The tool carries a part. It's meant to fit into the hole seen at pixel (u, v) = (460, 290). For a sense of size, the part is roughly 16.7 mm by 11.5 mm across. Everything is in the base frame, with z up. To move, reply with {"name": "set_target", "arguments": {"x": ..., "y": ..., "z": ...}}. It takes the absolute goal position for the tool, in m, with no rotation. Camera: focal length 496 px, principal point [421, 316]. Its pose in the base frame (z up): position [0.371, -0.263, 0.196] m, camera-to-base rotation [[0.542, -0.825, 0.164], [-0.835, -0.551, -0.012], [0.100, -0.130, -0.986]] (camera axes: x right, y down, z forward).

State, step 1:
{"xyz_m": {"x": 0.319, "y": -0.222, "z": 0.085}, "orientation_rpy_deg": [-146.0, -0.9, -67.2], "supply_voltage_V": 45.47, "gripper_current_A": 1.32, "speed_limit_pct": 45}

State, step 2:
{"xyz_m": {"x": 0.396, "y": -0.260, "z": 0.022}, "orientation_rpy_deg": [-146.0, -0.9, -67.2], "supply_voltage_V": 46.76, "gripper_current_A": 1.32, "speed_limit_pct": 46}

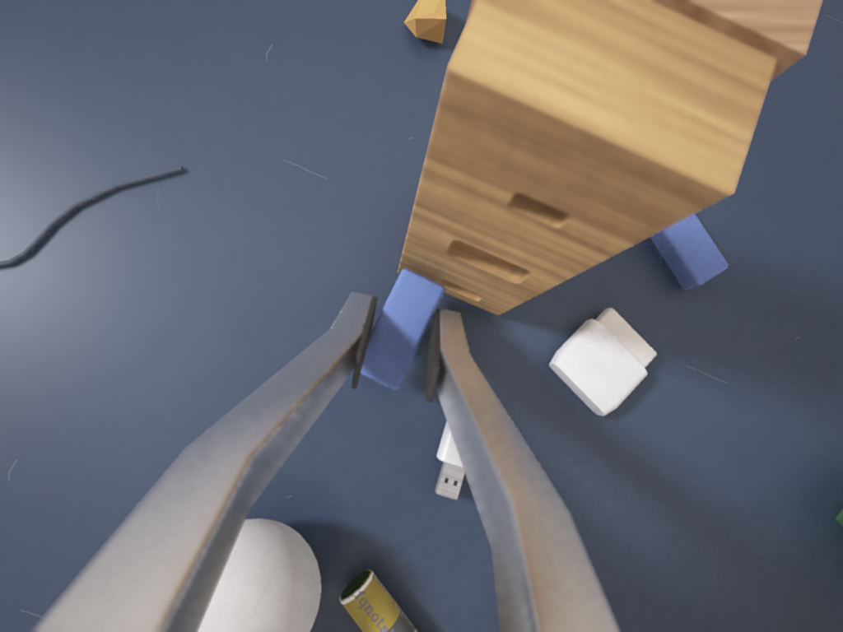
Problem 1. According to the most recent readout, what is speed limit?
46%
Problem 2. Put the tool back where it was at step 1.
{"name": "set_target", "arguments": {"x": 0.319, "y": -0.222, "z": 0.085}}
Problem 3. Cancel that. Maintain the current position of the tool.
{"name": "set_target", "arguments": {"x": 0.396, "y": -0.260, "z": 0.022}}
